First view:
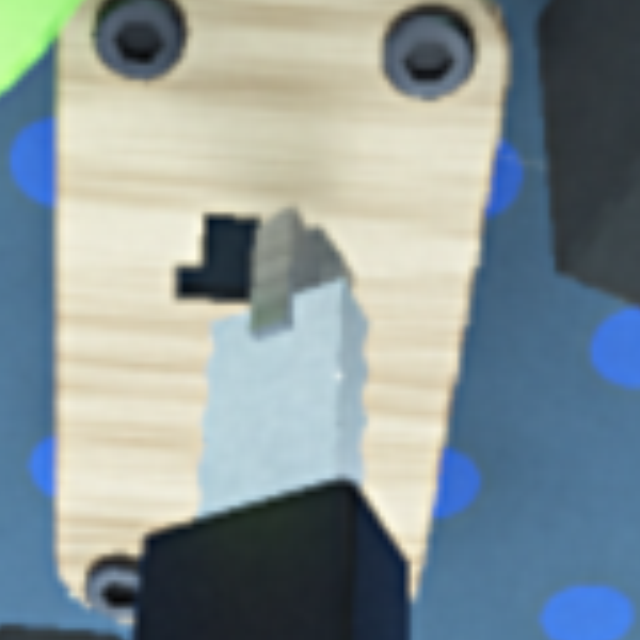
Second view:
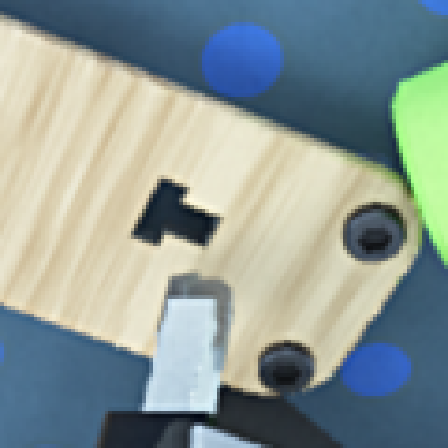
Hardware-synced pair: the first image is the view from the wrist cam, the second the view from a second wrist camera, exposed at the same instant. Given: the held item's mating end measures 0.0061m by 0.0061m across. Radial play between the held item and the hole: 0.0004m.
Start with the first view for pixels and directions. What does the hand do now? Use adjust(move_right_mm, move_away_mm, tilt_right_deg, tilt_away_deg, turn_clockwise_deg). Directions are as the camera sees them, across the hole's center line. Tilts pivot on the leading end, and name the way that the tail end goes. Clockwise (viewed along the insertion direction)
adjust(-4.4, 4.9, 0, -7, 30)
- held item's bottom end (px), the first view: [295, 224]
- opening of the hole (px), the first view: [228, 259]
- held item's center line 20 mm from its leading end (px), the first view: [282, 444]
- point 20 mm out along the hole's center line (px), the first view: [213, 448]
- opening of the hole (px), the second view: [179, 220]
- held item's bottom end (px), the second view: [206, 284]
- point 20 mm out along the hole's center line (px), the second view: [173, 352]
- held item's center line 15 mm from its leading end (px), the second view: [186, 376]
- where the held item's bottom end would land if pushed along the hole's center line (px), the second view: [206, 270]
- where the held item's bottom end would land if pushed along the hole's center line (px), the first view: [296, 204]
